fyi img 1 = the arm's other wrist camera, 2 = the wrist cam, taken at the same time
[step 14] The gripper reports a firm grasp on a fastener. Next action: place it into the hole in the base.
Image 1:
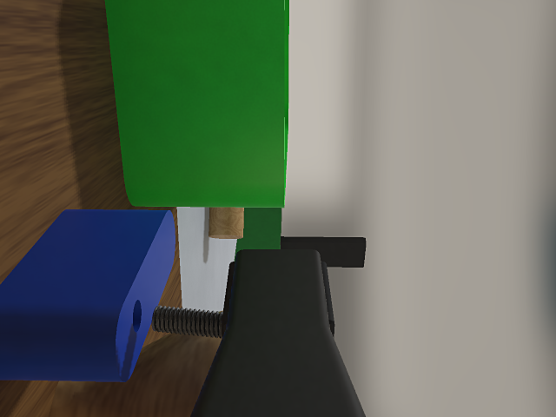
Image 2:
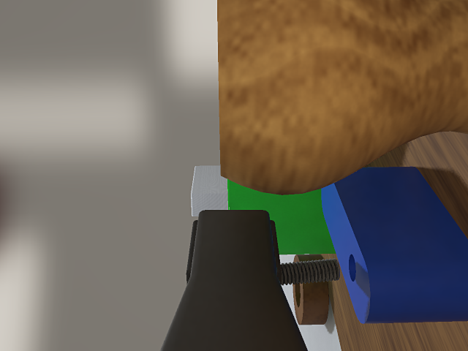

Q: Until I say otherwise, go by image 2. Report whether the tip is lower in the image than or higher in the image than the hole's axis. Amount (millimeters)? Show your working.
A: Tip at (336, 269), hole at (352, 267)
Gap along the axis ≈ 4.3 mm
Pushed straight in, it lands at (352, 268)
Its miss has a component of 1.2 px toward the bottom of the picture
Scale that way ≈ 3.83 px/mm
Offset = 1.2 / 3.83 = 0.3 mm
So: lower, 0.3 mm
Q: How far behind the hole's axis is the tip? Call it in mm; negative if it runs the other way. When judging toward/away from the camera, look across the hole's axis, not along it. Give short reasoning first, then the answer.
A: Image 2: tip at (336, 269), hole at (352, 267)
Image 1: tip at (155, 318), hole at (137, 315)
Let g be the gap along the axis, d the offset away from image 2's camera, and s the offset downward in image 2
s ≈ 0.3 mm
In image 2 it looks 4.1 mm out along the axis: 0.97 g + 0.25 d = 4.1
In image 1 it looks 0.5 mm across the axis (down is positive): -0.98 d - 0.2 s = 0.5
Solving: g = 4.4 mm, d = -0.6 mm
So: -0.6
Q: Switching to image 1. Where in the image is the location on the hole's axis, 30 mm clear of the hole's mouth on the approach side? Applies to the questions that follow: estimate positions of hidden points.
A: (270, 317)
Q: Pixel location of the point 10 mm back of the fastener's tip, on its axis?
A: (199, 322)
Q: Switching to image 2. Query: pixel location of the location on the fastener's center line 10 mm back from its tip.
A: (299, 272)
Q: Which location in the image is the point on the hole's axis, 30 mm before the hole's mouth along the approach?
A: (240, 270)
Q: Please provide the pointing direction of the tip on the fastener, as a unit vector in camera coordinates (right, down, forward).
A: [0.99, -0.06, 0.13]
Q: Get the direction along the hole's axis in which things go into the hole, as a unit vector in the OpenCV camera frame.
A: [1.00, -0.02, 0.02]
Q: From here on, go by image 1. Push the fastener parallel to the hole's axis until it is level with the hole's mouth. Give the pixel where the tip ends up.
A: (136, 318)
